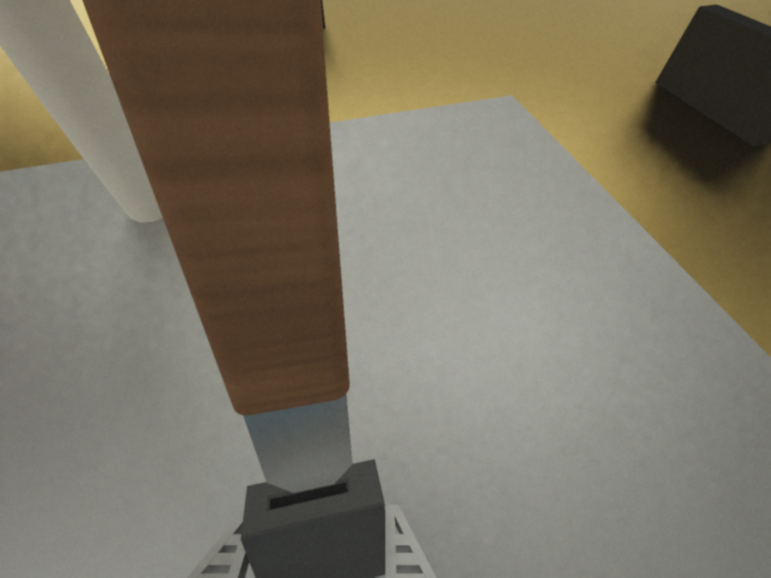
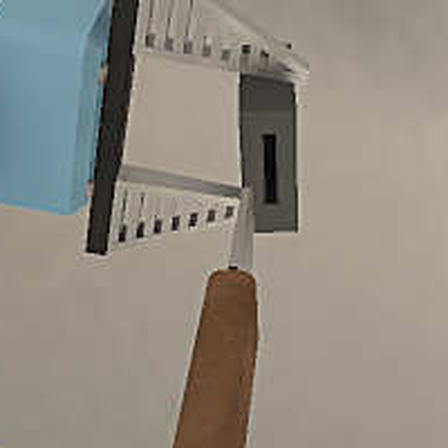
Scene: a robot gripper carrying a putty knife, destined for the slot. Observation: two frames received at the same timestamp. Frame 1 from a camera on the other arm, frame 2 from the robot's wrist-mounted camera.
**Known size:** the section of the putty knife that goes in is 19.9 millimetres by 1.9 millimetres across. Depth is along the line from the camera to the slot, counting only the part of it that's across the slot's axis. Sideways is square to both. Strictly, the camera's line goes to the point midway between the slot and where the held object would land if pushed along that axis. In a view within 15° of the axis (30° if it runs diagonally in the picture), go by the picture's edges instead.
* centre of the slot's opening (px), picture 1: x=308, y=494
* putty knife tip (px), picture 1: x=314, y=486
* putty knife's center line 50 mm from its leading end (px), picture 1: x=282, y=334
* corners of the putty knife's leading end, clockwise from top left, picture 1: x=293, y=489, x=333, y=480, x=334, y=483, x=293, y=493
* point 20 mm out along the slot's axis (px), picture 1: x=299, y=445
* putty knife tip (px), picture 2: x=251, y=203
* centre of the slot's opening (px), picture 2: x=270, y=171
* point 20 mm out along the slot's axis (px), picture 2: x=272, y=220
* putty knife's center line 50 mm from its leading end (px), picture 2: x=225, y=359
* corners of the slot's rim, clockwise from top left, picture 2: x=263, y=136, x=275, y=135, x=276, y=204, x=265, y=205
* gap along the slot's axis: 10 mm
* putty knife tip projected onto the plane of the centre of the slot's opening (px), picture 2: x=251, y=179
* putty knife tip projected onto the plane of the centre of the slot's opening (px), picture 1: x=318, y=510

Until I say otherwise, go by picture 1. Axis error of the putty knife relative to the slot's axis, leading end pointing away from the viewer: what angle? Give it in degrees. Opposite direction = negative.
5

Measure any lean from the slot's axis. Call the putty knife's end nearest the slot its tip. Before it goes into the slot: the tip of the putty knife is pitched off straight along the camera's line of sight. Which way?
Away from the lens

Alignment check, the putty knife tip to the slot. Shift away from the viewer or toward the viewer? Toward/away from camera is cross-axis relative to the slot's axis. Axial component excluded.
away

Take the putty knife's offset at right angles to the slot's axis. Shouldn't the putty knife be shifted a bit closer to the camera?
No

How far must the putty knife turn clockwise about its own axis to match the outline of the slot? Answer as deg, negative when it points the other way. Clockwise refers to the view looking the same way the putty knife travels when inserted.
0

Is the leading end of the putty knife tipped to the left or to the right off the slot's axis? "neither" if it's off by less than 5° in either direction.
neither

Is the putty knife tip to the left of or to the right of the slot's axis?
right

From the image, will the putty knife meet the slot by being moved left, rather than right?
Yes

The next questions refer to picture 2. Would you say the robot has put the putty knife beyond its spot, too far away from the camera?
Yes

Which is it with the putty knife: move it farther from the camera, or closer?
Move it closer to the camera, 2 mm.
